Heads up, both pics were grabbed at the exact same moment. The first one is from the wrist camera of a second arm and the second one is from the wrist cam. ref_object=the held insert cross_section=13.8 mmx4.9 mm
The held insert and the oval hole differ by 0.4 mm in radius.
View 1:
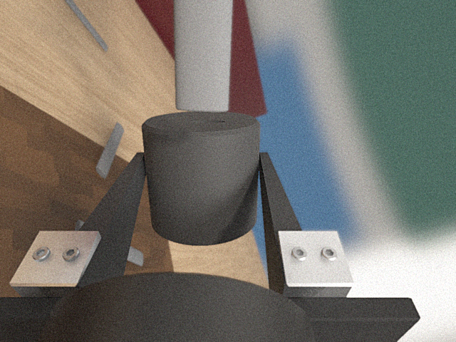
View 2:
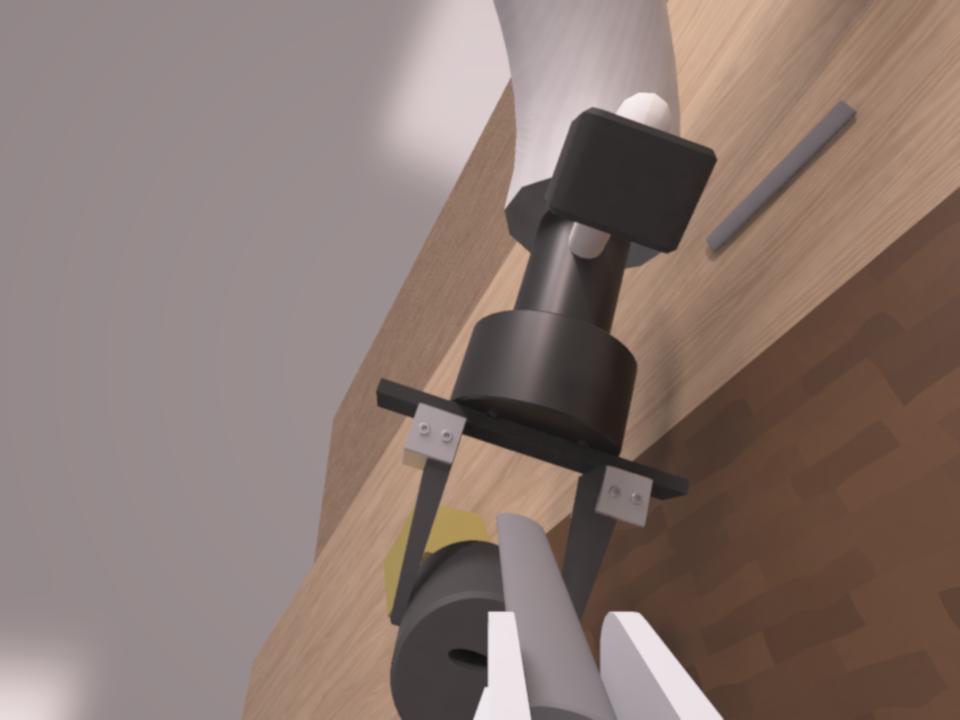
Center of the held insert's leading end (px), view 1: [201, 110]
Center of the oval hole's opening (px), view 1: [207, 121]
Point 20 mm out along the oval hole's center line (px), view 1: [206, 71]
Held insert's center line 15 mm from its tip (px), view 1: [202, 48]
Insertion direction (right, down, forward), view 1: [0.00, 0.94, 0.35]
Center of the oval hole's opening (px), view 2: [471, 660]
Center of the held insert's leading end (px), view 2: [519, 523]
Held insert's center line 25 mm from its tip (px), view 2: [527, 554]
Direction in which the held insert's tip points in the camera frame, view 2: [0.00, 0.00, 1.00]
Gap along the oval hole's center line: 11.7 mm
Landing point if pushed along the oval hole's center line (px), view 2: [515, 511]
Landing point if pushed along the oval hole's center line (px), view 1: [203, 153]
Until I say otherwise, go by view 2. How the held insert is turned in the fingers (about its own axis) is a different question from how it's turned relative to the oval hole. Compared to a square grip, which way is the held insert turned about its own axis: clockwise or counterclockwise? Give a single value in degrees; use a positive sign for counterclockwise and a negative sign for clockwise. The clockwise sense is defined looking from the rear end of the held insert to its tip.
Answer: -18
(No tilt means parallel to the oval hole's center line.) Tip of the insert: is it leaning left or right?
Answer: Right.
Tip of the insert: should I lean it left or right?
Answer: Left.
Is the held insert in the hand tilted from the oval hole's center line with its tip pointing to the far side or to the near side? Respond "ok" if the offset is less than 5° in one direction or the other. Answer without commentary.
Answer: ok
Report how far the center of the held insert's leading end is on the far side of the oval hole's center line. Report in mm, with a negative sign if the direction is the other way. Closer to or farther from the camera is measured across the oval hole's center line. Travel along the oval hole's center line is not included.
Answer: -41.8
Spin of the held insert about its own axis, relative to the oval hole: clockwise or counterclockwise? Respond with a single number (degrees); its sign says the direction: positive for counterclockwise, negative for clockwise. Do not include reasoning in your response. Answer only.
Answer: +1
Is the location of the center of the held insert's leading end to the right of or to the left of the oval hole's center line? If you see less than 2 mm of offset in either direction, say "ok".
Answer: Right
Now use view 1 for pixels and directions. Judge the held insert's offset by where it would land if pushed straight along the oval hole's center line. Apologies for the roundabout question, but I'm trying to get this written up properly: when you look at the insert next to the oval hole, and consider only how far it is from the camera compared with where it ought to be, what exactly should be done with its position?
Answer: Move it farther from the camera
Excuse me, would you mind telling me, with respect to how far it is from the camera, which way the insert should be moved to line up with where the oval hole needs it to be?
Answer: Farther from the camera
